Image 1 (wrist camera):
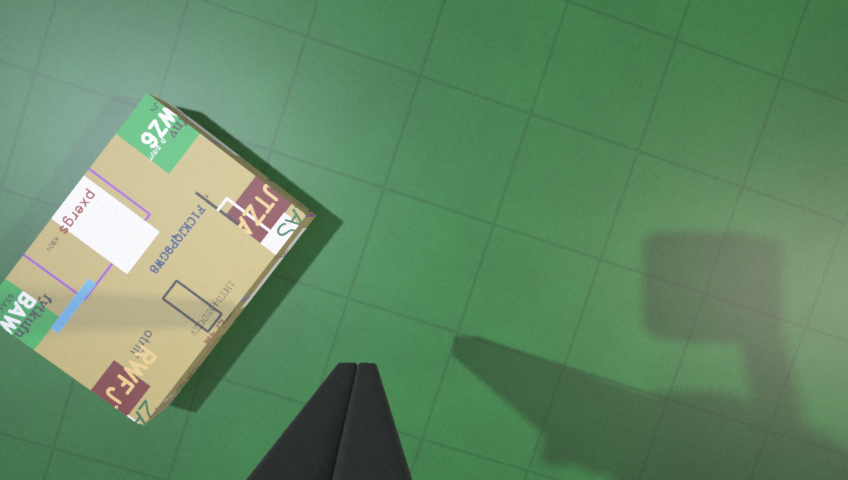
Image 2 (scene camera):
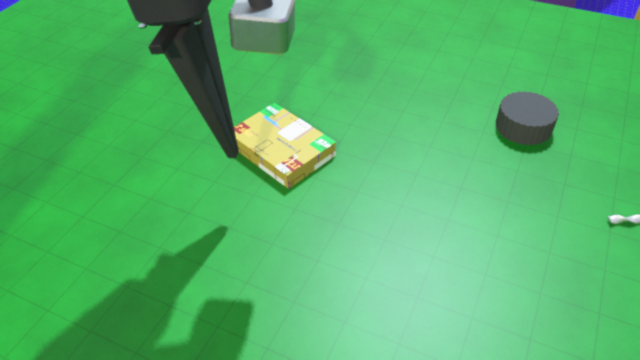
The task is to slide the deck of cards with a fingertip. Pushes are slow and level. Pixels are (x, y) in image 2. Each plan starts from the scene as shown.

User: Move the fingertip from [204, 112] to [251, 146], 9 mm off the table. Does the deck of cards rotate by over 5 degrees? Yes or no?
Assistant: Yes

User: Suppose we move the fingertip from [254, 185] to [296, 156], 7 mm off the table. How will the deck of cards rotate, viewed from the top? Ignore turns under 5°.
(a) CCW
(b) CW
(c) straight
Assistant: a

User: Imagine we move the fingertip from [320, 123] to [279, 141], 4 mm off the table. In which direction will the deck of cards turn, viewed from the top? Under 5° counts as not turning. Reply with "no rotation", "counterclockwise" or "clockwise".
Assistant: counterclockwise

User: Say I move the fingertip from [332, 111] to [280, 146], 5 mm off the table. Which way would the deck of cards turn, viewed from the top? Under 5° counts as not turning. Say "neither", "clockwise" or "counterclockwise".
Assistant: neither

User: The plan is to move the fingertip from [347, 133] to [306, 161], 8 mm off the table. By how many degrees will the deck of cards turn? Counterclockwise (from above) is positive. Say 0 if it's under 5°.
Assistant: -32

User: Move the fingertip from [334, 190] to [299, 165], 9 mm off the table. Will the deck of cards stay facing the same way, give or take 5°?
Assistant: Yes

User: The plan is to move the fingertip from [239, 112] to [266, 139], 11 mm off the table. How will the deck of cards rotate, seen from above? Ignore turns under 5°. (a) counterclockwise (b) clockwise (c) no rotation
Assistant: a

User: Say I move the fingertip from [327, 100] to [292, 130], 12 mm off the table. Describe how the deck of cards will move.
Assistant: It slides along with almost no turn.

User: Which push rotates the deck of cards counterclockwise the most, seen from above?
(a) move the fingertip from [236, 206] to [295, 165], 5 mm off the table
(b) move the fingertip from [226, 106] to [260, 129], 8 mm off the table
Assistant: (a)

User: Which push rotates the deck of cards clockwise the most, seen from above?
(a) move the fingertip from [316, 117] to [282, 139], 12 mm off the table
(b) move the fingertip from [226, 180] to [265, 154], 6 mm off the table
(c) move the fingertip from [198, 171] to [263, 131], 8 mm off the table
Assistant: (c)
